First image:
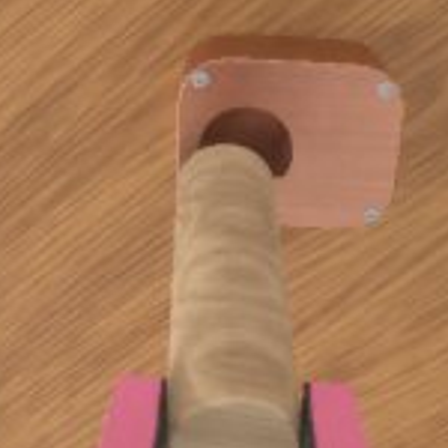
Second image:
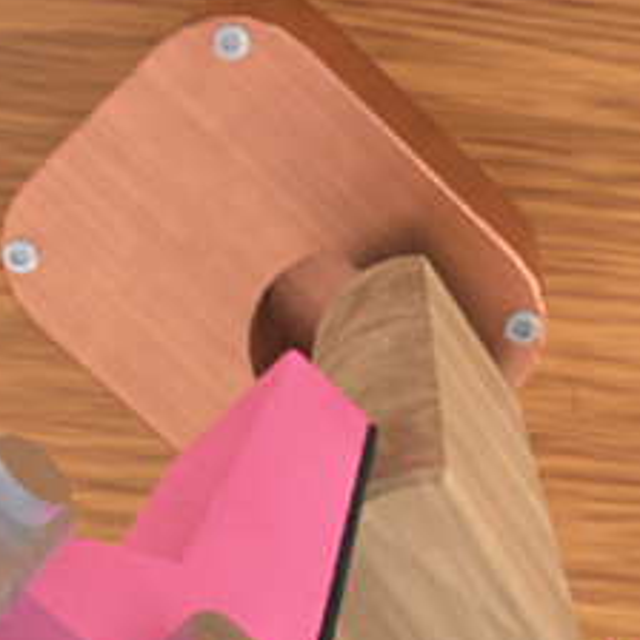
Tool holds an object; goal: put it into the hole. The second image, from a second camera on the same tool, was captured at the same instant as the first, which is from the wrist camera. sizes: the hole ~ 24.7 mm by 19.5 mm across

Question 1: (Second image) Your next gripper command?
Swing the object's tail end 2.2° left and 5.8° away from the camera, pivoting on its tip. Turn it 12.3° counterclockwise, as seen from its tail end. Move the object 7.9 mm left and 2.6 mm away from the camera. Then push it straight in.
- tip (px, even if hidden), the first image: (225, 185)
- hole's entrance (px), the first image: (245, 151)
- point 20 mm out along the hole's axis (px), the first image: (247, 181)
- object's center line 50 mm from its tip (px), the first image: (229, 301)
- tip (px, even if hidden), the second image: (419, 358)
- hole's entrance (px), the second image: (352, 347)
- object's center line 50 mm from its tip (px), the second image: (428, 474)
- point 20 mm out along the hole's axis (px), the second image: (339, 400)
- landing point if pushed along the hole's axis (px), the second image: (422, 339)
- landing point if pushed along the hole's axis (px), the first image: (225, 173)
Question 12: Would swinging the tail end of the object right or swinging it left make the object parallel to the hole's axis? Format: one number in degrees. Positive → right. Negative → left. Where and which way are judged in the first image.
-1.0
